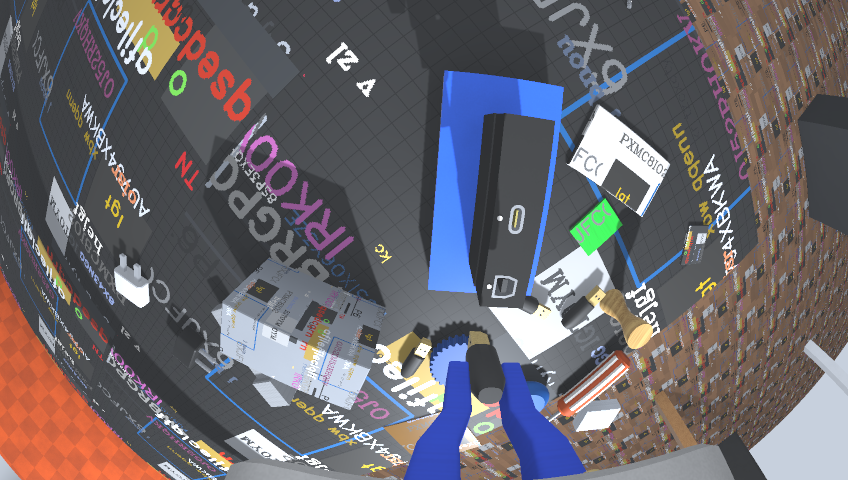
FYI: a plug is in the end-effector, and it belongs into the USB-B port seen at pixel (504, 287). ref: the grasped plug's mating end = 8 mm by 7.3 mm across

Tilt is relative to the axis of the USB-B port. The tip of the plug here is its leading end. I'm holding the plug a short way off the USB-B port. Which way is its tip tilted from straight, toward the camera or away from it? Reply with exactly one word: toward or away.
away
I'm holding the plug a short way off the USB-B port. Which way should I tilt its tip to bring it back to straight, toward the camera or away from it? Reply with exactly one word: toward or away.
toward
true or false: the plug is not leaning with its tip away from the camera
false
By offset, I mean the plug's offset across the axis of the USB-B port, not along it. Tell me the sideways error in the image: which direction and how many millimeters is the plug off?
Left, 16 mm
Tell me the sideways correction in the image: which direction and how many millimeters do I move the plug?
Right, 16 mm
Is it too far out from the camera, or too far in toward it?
Too far out from the camera, 16 mm.
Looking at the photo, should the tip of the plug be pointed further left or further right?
It should be pointed further right.
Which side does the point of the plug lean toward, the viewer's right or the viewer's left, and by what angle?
The viewer's left, 3°
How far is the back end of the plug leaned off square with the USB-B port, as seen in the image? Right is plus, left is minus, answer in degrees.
3°
